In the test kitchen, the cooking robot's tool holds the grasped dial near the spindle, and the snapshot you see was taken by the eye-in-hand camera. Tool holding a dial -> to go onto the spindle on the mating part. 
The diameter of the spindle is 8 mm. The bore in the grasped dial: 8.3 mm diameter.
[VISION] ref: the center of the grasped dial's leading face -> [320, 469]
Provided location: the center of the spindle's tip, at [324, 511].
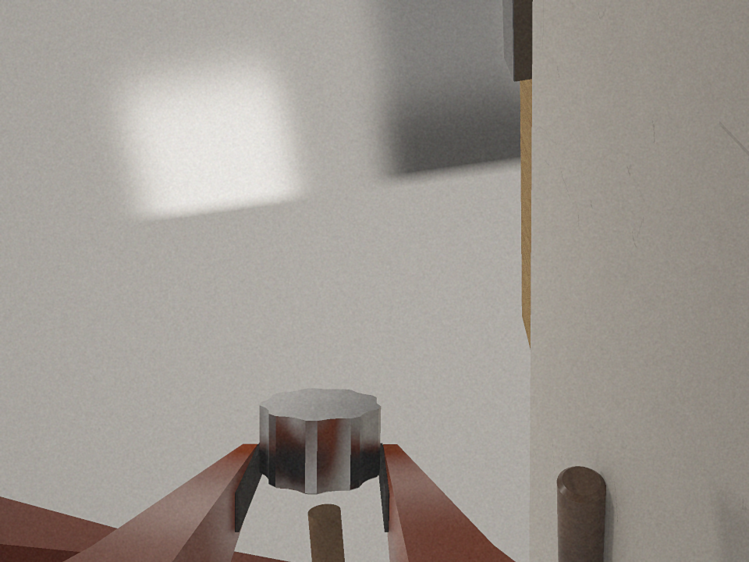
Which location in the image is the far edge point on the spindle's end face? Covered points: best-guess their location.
[323, 504]

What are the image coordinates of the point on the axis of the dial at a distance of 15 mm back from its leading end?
[321, 406]

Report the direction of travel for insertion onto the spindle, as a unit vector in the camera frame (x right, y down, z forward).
[0.08, 0.99, 0.07]

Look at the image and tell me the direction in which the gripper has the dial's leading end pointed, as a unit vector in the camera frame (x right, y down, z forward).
[-0.02, 1.00, 0.06]

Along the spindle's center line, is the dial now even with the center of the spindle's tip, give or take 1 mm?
No

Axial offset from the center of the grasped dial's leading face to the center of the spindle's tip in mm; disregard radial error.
12.3 mm

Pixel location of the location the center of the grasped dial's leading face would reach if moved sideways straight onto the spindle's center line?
[320, 461]

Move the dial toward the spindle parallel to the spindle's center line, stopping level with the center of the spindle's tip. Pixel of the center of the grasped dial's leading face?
[324, 520]

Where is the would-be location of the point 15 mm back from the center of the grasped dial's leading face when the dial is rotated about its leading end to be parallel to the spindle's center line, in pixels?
[315, 406]

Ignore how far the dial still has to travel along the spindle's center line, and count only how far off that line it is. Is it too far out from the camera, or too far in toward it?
Too far in toward the camera, 5.0 mm.

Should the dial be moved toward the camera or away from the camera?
away from the camera

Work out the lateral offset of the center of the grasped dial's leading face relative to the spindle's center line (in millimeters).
5.0 mm
